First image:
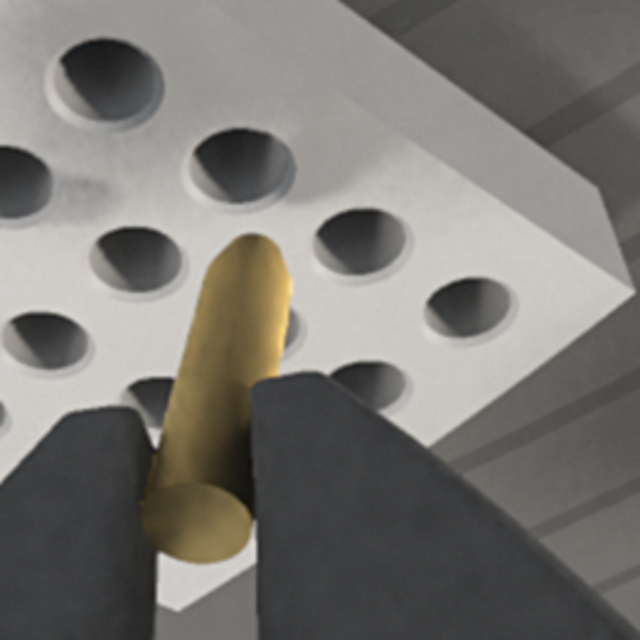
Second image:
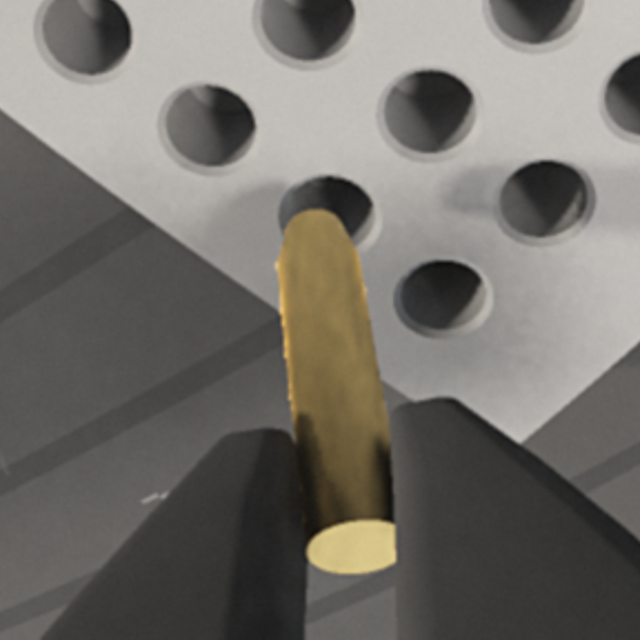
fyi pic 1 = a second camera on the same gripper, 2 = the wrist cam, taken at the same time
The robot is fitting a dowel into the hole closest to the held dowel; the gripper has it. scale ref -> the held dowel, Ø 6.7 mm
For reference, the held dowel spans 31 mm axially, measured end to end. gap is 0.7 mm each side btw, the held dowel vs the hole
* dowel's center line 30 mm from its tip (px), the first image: (197, 511)
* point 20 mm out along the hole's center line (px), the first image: (246, 353)
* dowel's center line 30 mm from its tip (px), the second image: (356, 533)
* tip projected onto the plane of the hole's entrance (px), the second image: (318, 189)
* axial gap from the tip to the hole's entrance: 7.0 mm
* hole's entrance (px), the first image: (238, 172)
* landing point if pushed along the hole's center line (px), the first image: (250, 200)
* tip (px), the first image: (253, 257)

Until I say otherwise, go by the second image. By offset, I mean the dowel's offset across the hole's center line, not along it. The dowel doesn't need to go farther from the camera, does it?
Yes, it does.

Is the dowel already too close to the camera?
Yes
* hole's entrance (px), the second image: (330, 218)
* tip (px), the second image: (313, 229)

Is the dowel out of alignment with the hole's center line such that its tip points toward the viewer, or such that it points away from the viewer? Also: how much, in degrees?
toward, 11 deg

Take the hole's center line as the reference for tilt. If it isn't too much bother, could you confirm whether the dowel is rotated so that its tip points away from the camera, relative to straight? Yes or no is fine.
No
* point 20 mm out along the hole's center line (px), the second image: (317, 352)

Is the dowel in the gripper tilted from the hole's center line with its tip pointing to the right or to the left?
left
